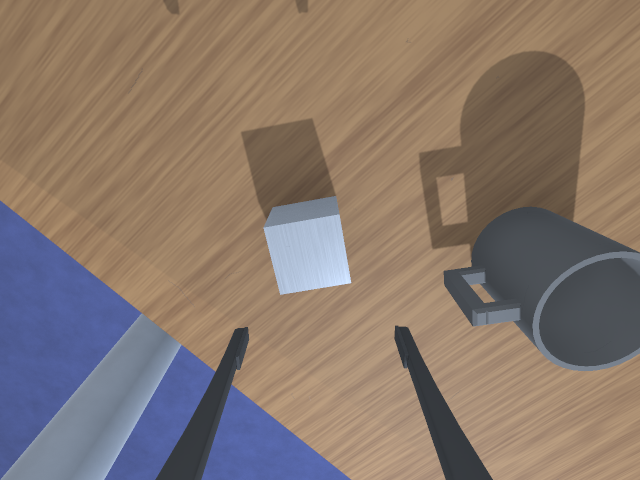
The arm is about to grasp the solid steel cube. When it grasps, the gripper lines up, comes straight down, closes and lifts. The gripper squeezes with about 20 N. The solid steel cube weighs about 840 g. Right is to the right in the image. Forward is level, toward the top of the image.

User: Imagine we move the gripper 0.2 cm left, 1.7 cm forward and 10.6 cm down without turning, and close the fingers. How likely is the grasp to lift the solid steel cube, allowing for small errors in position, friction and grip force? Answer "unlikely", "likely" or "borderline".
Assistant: borderline

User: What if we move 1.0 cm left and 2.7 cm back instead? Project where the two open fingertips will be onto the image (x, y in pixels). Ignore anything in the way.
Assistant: (232, 382) and (369, 381)

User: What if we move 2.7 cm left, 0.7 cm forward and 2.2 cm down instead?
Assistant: (201, 294) and (331, 293)

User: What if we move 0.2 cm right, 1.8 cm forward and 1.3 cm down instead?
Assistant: (255, 282) and (396, 280)

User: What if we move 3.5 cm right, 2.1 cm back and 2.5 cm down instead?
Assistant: (326, 339) and (448, 337)
